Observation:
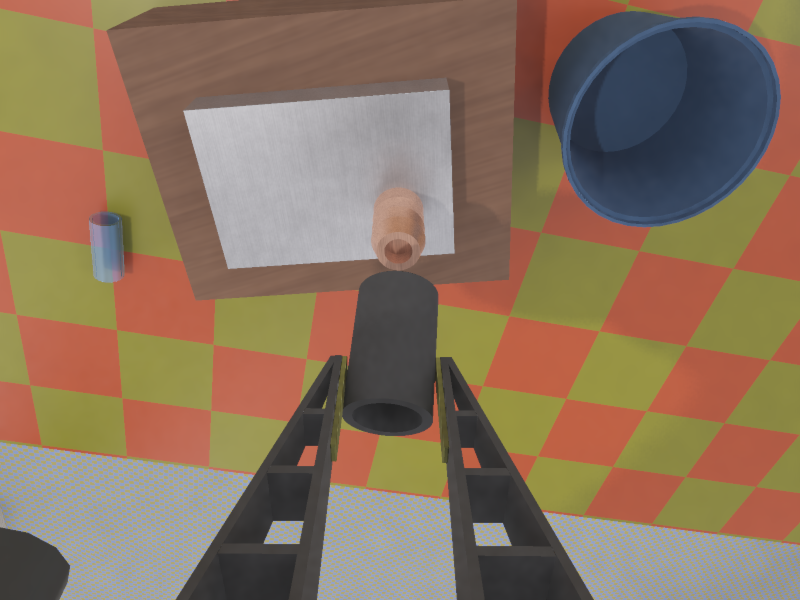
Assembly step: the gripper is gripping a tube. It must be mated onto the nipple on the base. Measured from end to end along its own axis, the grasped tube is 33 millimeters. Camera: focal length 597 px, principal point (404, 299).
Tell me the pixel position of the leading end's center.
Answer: (398, 294)
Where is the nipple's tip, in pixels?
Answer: (398, 251)
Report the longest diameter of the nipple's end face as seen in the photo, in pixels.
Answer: 44 px
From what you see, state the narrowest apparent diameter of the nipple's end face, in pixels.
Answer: 38 px
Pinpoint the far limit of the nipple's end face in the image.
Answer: (398, 270)
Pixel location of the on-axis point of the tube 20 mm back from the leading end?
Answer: (392, 365)
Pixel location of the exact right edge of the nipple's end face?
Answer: (420, 251)
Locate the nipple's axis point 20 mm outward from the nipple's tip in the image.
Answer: (398, 293)
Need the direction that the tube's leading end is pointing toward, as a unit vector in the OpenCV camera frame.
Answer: [0.07, -0.82, 0.57]
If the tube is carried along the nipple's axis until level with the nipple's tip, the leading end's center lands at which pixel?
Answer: (398, 264)
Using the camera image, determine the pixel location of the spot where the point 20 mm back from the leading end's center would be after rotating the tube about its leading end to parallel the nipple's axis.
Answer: (398, 344)
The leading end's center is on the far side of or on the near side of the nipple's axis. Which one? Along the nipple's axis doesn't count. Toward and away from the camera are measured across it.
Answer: far side
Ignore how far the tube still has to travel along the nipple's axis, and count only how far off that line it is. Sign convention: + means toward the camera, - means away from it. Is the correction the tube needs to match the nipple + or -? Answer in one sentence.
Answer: The correction is +.
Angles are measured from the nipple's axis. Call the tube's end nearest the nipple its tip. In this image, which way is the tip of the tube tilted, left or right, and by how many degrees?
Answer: Right, 4.2 degrees
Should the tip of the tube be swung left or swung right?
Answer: It should be swung left.
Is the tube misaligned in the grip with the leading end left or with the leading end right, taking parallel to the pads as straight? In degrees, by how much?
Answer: right, 3.8 deg
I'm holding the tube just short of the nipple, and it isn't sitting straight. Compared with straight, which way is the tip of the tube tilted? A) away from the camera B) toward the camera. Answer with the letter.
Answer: B
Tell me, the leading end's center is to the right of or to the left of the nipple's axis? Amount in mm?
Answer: right, 0.1 mm
